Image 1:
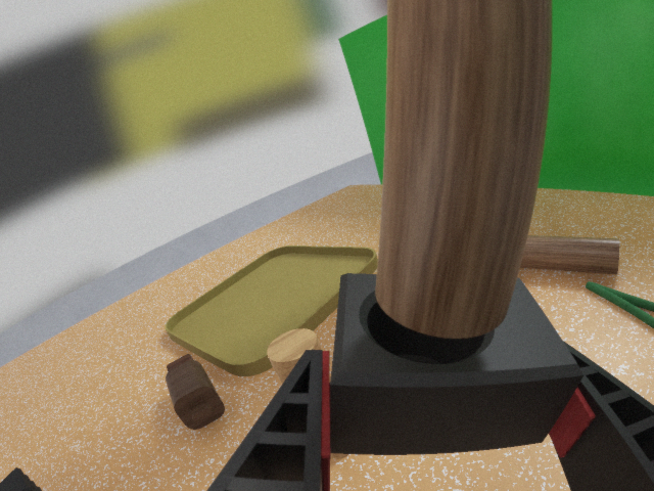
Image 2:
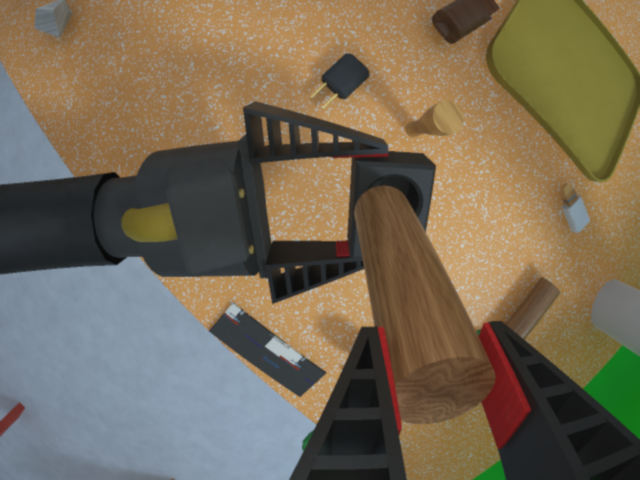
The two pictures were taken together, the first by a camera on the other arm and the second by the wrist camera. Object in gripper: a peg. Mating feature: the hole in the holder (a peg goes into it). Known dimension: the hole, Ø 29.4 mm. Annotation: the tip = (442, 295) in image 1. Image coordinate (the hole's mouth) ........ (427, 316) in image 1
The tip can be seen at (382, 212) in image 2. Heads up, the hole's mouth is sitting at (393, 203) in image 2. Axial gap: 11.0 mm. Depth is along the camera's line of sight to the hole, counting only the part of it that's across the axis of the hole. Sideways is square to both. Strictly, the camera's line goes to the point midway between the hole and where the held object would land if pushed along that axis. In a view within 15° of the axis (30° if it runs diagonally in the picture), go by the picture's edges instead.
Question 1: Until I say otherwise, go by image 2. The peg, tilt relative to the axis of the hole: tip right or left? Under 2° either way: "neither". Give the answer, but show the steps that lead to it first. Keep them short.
Tip at (382, 212)
50 mm back along its center line: (401, 266)
If it were straight, that would be at (401, 266)
The difference has a component of 0.0 px left
At about 2.66 px/mm, that's 0.0 / 2.66 = 0.0 mm
Its tail end leans asin(0.0 / 50) = 0° that way
Final answer: neither

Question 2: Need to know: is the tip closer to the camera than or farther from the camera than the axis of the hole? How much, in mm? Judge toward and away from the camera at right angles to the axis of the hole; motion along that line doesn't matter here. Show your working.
Image 2: tip at (382, 212), hole at (393, 203)
Image 1: tip at (442, 295), hole at (427, 316)
Let g be the gap along the axis, d the offset away from image 2's camera, and s the offset to the right in image 2
s ≈ -6.8 mm
In image 2 it looks 1.4 mm out along the axis: 0.42 g + 0.9 d + 0.04 s = 1.4
In image 1 it looks 4.8 mm out along the axis: 0.82 g + 0.39 d + 0.43 s = 4.8
Solving: g = 11.0 mm, d = -3.3 mm
Final answer: 3.3 mm closer

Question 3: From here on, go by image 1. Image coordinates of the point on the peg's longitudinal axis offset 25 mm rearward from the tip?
(460, 175)

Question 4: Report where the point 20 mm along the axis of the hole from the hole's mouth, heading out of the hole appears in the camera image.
(440, 239)

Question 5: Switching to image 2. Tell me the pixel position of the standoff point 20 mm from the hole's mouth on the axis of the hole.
(400, 219)

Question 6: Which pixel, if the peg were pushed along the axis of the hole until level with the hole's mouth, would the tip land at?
(379, 203)

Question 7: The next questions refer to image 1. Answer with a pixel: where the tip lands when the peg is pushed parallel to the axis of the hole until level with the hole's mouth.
(433, 336)
